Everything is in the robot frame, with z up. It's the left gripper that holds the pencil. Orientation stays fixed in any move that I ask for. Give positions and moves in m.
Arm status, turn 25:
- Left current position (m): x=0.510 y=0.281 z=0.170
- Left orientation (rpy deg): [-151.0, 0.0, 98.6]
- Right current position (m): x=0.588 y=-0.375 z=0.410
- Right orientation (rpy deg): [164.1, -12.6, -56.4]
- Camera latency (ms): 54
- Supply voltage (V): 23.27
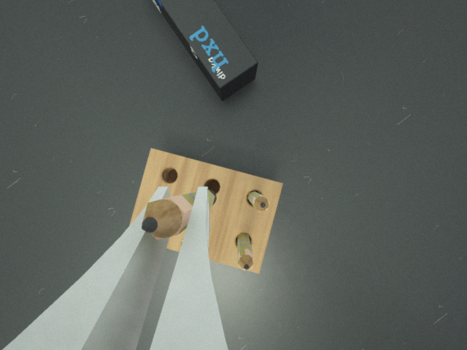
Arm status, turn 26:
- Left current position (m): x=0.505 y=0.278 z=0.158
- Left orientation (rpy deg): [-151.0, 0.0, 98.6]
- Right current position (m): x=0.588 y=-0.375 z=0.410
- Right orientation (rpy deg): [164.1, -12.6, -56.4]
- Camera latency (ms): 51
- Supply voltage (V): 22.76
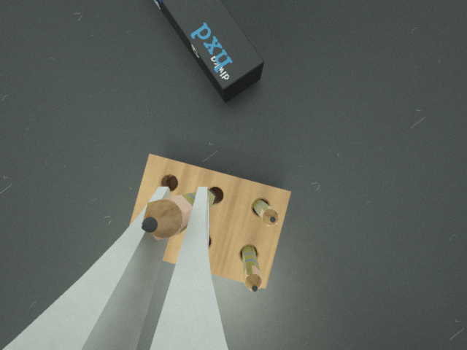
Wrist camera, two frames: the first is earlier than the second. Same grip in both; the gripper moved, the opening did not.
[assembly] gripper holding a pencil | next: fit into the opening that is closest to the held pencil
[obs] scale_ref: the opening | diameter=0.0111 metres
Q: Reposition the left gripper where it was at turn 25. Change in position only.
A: x=0.005 y=0.003 z=0.012
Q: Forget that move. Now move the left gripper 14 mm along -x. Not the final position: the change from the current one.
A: x=-0.014 y=0.000 z=0.000
